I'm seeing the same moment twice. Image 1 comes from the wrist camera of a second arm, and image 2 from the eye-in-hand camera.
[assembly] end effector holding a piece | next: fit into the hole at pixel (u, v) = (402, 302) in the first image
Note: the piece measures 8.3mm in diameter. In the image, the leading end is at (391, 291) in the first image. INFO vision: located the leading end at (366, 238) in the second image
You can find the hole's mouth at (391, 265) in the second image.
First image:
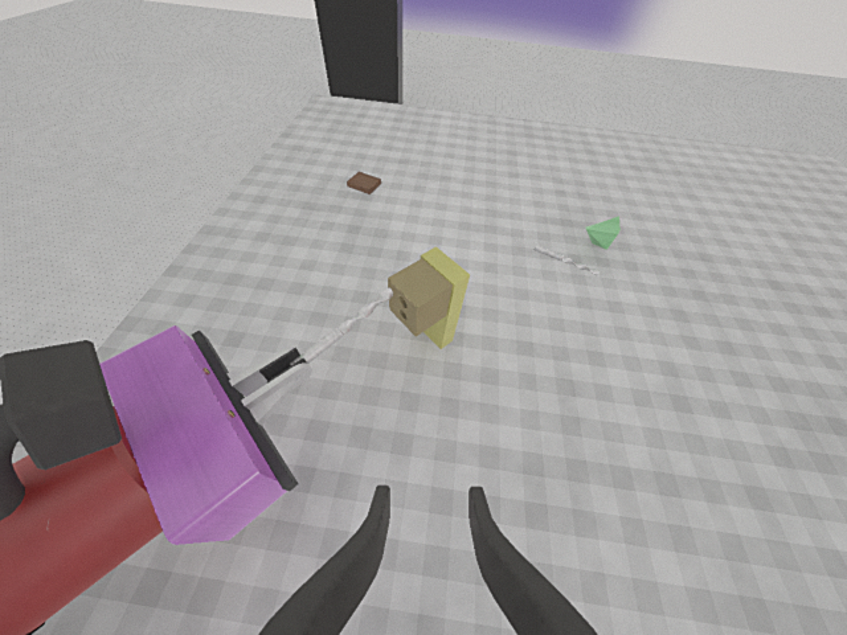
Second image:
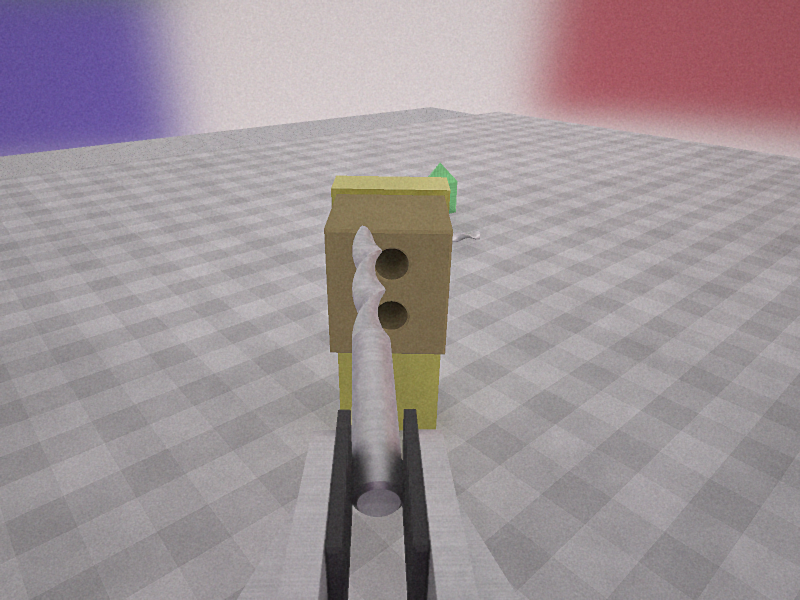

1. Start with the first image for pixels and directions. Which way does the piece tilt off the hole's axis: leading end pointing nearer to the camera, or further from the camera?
nearer
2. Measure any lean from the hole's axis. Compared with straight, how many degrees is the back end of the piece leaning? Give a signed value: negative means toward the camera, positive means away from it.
+2°
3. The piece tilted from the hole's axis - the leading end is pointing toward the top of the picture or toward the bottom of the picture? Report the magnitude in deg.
7° up
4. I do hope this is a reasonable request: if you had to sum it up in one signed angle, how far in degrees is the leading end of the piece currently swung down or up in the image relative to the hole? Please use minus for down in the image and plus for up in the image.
+7°
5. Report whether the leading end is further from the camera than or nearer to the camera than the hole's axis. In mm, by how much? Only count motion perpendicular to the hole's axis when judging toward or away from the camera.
5.2 mm nearer
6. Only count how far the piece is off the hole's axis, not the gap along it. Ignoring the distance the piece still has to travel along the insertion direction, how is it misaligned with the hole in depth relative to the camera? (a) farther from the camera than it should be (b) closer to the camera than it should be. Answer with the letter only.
b
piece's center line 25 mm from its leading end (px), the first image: (367, 310)
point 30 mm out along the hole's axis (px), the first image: (372, 321)
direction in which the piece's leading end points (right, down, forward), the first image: [0.71, -0.61, 0.35]
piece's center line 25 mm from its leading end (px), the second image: (368, 281)
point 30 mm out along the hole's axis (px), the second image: (390, 310)
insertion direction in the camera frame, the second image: [0.01, -0.46, 0.89]
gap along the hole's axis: 5.5 mm
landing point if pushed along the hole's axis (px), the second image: (367, 231)
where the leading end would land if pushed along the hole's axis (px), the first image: (396, 288)
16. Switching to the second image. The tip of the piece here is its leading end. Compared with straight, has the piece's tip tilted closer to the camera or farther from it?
Closer to the camera.
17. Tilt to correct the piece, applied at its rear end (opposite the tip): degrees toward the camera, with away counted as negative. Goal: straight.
5°
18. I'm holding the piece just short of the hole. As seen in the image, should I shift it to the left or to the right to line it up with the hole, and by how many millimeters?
To the right, 8.3 mm
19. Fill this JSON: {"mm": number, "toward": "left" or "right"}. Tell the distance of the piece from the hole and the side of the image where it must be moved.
{"mm": 8.3, "toward": "right"}
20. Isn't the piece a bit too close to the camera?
Yes
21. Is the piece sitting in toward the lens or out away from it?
in
